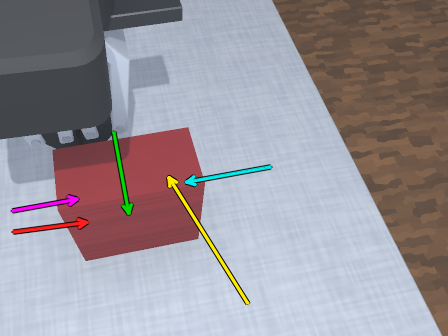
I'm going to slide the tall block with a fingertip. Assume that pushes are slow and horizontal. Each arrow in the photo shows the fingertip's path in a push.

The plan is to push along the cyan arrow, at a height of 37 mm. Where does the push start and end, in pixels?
From (270, 167) to (186, 182)

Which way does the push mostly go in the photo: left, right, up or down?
left

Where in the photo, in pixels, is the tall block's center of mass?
(133, 199)

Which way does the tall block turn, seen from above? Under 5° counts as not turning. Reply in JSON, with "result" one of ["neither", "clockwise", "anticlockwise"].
{"result": "neither"}
